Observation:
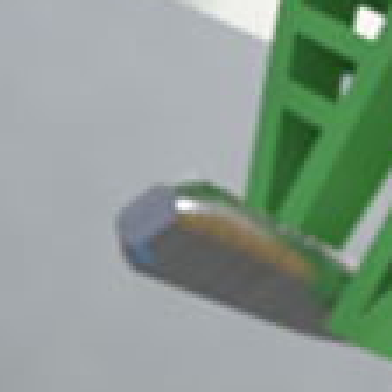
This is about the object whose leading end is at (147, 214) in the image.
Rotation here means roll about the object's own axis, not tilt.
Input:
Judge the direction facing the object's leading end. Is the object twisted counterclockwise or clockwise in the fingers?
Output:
clockwise
